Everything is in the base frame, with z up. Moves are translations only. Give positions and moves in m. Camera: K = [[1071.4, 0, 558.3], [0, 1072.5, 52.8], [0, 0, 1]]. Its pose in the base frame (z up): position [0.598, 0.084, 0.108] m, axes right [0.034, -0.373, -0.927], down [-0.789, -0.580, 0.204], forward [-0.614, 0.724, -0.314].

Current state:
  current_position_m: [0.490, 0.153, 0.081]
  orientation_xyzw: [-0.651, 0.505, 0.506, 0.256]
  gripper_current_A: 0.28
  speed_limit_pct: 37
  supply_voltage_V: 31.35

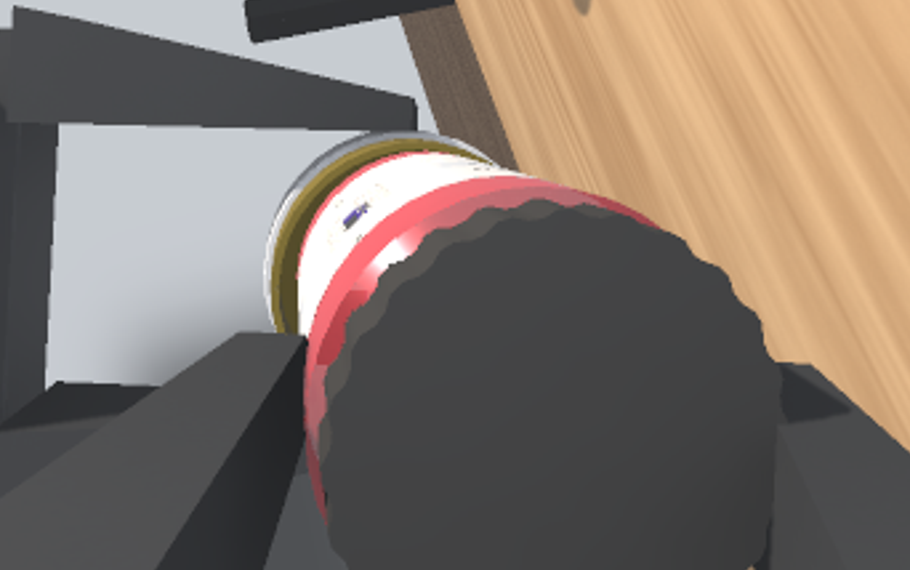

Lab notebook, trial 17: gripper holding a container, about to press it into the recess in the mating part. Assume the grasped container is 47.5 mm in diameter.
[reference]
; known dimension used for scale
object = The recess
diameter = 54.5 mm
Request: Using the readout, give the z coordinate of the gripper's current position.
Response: 0.081

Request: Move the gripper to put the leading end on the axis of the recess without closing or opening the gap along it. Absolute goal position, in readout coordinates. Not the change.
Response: [0.487, 0.151, 0.082]
